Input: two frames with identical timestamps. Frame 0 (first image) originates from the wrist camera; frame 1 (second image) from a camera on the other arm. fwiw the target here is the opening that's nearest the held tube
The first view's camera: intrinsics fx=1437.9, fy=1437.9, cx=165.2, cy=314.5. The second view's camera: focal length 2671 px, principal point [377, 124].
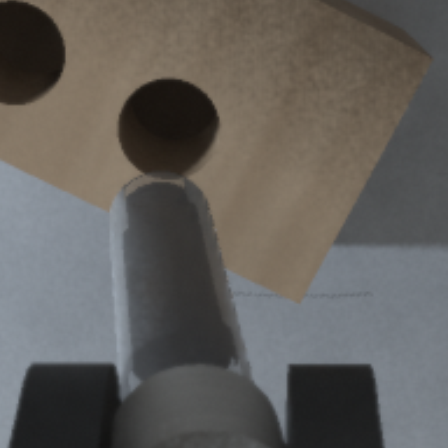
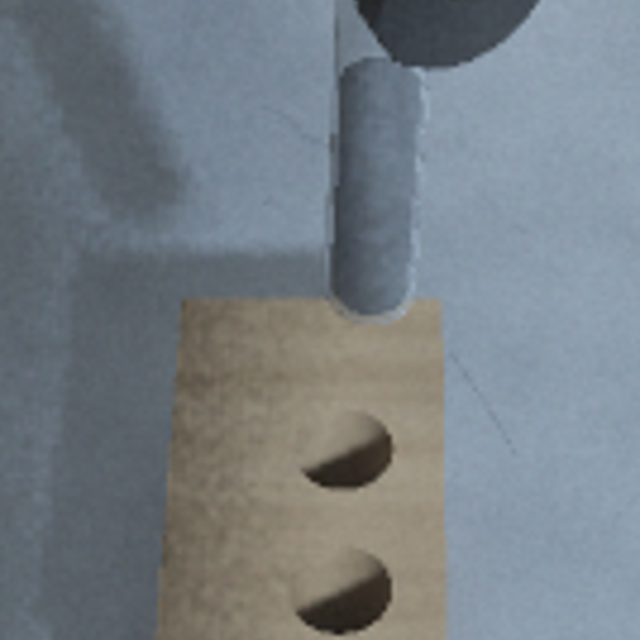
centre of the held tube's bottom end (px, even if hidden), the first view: [159, 216]
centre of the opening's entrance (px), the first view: [168, 129]
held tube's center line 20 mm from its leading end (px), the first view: [173, 305]
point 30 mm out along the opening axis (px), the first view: [157, 195]
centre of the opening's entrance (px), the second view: [343, 449]
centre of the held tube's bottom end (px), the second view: [369, 297]
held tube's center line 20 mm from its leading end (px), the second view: [377, 145]
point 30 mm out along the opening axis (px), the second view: [336, 267]
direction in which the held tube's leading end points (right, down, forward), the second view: [-0.04, 0.78, 0.63]
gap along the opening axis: 23.6 mm
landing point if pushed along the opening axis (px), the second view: [372, 438]
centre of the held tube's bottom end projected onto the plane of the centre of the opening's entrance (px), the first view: [168, 161]
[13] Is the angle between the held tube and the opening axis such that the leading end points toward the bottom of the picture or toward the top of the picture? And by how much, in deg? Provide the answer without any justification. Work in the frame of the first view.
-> 6.0° up
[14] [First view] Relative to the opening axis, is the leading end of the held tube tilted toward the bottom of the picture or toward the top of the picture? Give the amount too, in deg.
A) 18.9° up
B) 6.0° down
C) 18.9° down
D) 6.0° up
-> D
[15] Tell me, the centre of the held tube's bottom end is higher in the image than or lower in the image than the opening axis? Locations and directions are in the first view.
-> lower
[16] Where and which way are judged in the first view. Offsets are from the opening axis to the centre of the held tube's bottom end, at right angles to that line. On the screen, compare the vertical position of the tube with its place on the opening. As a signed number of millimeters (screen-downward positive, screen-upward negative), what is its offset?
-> +3.4 mm
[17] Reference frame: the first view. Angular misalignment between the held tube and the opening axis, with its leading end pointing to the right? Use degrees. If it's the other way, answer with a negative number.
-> -5.4
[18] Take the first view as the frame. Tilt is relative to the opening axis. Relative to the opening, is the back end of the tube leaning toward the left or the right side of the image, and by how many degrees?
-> Toward the right side, 5.4 degrees
